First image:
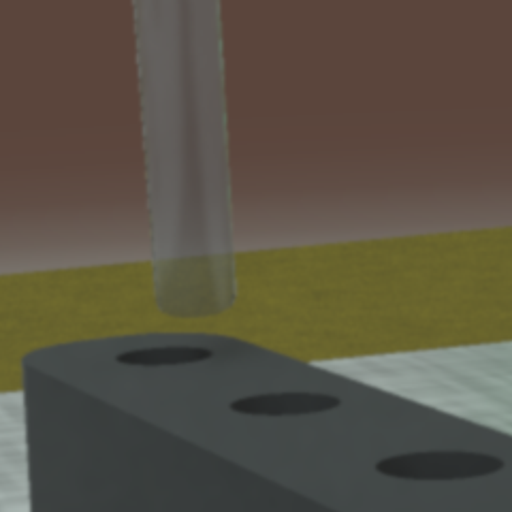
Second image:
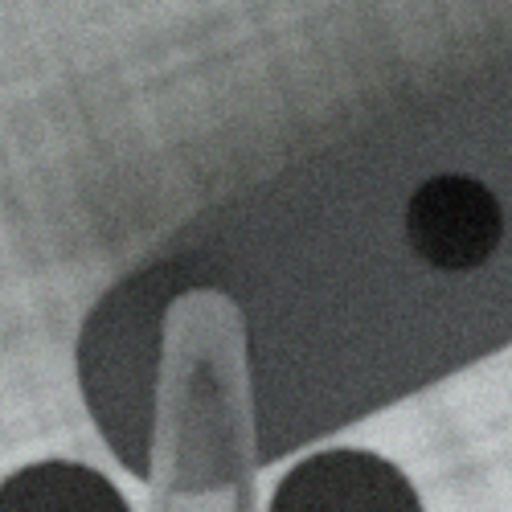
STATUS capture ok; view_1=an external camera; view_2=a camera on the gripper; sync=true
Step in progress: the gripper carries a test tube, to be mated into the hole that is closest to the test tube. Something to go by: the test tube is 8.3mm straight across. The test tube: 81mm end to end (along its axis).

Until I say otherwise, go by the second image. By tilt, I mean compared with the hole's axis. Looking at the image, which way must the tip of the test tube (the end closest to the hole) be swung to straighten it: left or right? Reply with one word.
right
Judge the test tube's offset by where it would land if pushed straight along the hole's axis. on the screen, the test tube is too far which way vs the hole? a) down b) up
b
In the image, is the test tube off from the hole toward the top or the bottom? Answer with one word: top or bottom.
top
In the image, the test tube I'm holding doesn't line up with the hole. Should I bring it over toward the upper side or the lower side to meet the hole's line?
lower
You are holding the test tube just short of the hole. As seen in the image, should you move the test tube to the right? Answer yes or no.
No
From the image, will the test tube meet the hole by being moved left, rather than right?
Yes
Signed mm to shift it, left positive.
1.0 mm
